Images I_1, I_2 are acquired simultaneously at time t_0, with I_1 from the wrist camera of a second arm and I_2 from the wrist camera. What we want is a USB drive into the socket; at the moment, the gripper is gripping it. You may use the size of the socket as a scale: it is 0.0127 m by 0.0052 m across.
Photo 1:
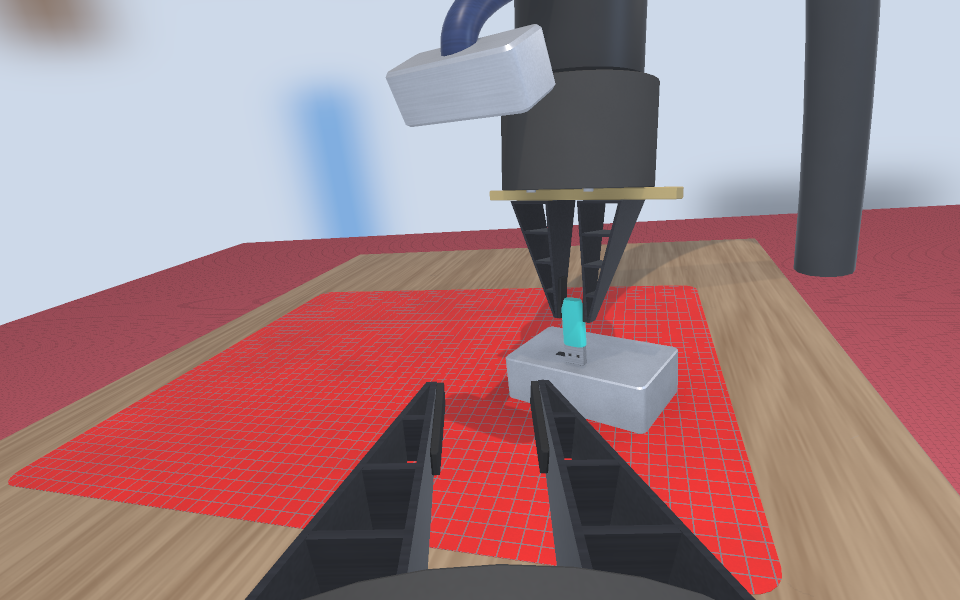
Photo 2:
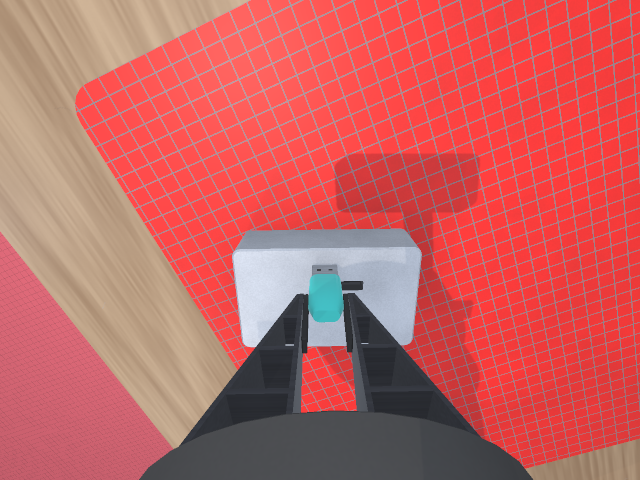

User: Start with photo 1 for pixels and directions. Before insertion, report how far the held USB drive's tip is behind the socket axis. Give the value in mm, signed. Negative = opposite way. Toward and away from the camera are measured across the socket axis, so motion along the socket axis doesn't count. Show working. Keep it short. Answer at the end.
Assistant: Photo 1: tip at (576, 362), socket at (565, 354)
Photo 2: tip at (324, 268), socket at (350, 285)
Let g be the gap along the axis, d the offset away from photo 1's camera, and s the offset to the right in photo 1
s ≈ 5.9 mm
In photo 1 it looks -5.0 mm out along the axis: 0.9 g + 0.43 d = -5.0
In photo 2 it looks -10.1 mm out along the axis: 0.49 g + 0.82 d + 0.3 s = -10.1
Solving: g = 1.9 mm, d = -15.6 mm
Answer: -15.6
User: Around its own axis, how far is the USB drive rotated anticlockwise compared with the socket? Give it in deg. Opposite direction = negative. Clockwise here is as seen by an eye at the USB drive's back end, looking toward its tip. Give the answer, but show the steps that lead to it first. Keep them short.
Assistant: Across its tip, its midline runs from (567, 360) to (585, 364)
Matched to the socket, that would run from (567, 360) to (585, 364)
So it's rolled about 0°
Answer: 0
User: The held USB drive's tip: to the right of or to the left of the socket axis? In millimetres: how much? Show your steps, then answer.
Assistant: Tip at (576, 362), socket at (565, 354)
Gap along the axis ≈ 1.9 mm
Pushed straight in, it lands at (576, 365)
Its miss has a component of 9.7 px to the right
Scale that way ≈ 1.66 px/mm
Offset = 9.7 / 1.66 = 5.8 mm
Answer: 5.8 mm right
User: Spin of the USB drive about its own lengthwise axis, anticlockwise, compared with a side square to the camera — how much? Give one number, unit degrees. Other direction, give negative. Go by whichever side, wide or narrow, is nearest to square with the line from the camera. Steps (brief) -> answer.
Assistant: Across its tip, its midline runs from (567, 360) to (585, 364)
Square to the camera, that would run from (566, 363) to (586, 362)
So it's rolled about 29° clockwise
Answer: -29
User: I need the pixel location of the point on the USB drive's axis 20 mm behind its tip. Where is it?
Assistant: (574, 331)
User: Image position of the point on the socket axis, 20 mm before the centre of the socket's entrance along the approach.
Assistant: (564, 325)
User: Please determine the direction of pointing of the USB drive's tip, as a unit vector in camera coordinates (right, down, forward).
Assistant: [0.11, 0.94, 0.32]
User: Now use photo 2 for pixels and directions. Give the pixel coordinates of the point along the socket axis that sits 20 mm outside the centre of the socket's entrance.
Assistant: (354, 307)
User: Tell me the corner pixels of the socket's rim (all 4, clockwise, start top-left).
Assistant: (337, 281), (363, 280), (363, 290), (337, 290)
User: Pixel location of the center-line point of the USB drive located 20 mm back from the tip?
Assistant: (325, 289)
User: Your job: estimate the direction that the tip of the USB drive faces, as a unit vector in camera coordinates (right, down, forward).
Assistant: [-0.01, -0.36, 0.93]
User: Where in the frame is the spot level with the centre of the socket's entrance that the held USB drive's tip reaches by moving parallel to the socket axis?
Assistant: (324, 267)
